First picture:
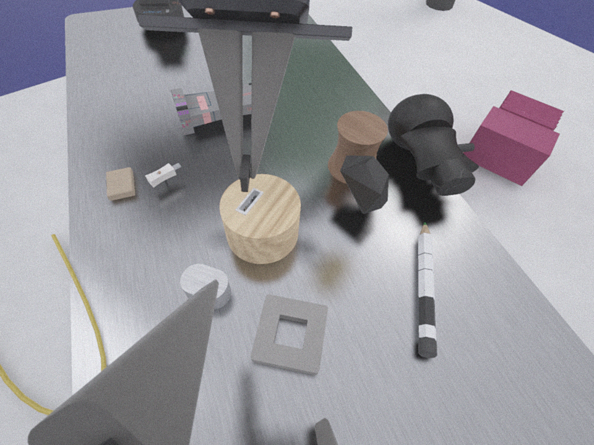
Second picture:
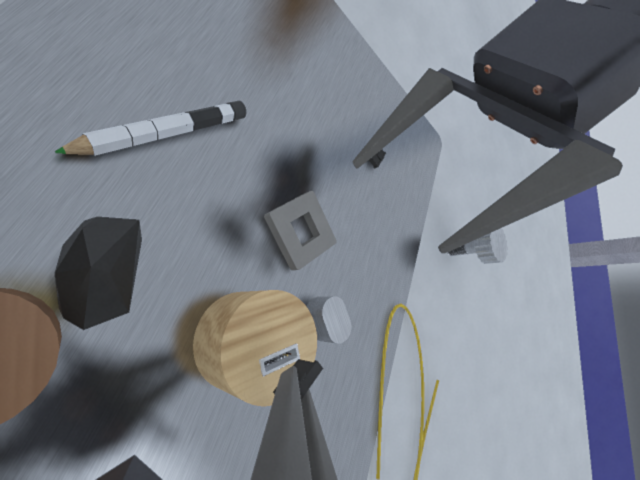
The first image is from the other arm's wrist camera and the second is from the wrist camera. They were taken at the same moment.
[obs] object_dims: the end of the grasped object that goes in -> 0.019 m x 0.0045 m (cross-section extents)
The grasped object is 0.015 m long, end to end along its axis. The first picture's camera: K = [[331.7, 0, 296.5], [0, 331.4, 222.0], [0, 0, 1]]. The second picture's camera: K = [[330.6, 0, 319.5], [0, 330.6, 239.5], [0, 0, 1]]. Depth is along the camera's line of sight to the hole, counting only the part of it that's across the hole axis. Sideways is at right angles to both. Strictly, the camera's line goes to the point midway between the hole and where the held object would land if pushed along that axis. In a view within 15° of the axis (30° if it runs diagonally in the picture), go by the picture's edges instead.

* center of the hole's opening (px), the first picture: [249, 200]
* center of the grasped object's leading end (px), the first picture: [246, 181]
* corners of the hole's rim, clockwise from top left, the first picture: [254, 189], [260, 192], [244, 212], [238, 208]
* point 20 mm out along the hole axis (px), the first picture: [247, 181]
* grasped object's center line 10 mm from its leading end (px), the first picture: [245, 171]
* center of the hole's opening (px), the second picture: [281, 359]
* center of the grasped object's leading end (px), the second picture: [288, 377]
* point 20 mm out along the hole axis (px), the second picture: [305, 365]
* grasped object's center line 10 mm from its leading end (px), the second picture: [300, 381]
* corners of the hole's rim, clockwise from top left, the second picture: [263, 361], [295, 347], [297, 357], [265, 372]
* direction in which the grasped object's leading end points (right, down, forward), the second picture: [-0.61, 0.16, 0.77]
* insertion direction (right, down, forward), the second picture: [-0.64, 0.14, 0.76]
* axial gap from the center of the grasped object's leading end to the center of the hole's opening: 11.7 mm
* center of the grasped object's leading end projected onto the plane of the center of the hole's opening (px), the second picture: [274, 373]
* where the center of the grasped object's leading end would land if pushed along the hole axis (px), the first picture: [247, 192]
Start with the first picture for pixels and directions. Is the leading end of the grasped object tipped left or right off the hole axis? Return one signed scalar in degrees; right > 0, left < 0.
-2
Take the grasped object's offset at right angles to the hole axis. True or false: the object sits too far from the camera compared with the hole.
True
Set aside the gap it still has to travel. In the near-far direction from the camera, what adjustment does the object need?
Move it nearer the camera.
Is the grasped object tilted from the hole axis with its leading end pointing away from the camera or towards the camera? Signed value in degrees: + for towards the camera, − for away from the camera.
0
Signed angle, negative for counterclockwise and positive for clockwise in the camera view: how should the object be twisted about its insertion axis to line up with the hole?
28°
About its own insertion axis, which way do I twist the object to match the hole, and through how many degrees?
Clockwise, through 28 degrees.
